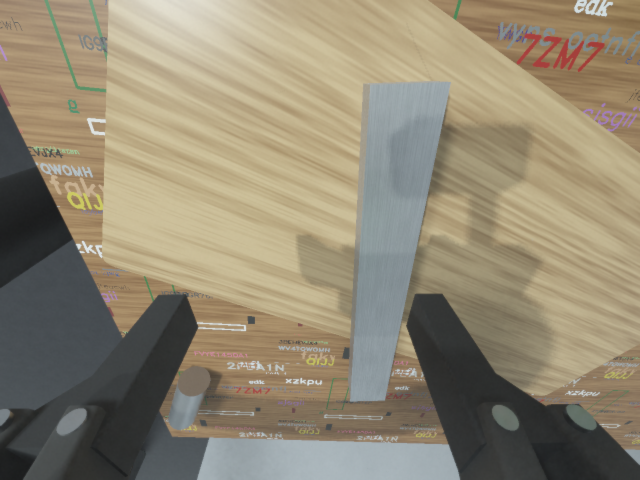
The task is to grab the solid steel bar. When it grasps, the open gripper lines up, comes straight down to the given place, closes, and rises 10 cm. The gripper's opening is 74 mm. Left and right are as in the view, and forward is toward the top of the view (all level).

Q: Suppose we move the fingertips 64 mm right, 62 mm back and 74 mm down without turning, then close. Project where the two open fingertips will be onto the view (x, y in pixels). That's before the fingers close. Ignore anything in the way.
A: (348, 291) and (451, 290)

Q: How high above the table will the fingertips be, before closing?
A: 10 mm

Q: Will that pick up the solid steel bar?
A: Yes.

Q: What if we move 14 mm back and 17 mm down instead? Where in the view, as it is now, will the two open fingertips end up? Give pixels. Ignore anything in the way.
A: (217, 303) and (392, 302)

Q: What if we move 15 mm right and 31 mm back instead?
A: (251, 364) and (433, 363)
